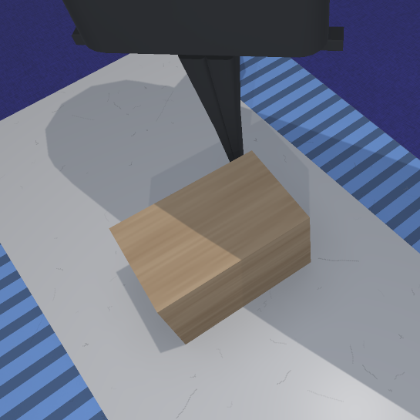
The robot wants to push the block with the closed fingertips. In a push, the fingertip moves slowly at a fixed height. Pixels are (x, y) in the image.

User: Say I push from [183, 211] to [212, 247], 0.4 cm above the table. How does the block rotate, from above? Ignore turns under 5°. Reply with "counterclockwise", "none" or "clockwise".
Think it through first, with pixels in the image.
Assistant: In the image, it goes mostly down.
The center of mass is at [218, 246]. Projected to the push's height, it's at [225, 263].
The push's line passes through the center of mass.
Pushing down, through the center of mass, slides it with almost no turn.
Answer: none
